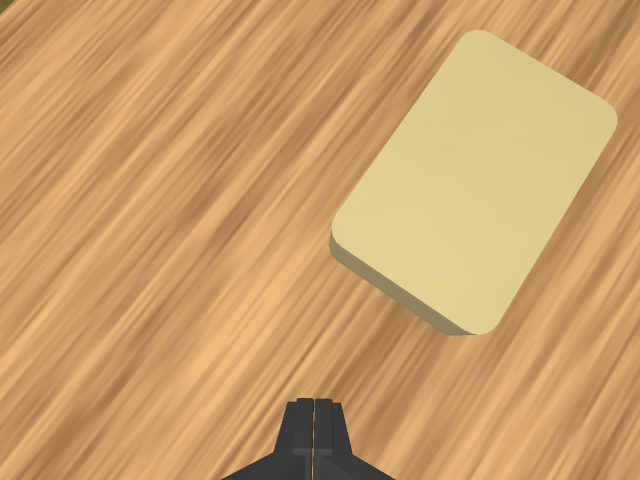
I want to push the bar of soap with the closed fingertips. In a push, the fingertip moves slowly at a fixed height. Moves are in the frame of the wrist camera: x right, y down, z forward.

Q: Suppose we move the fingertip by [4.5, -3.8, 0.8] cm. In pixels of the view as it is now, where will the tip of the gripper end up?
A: [469, 279]

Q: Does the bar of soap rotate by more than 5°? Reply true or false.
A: true
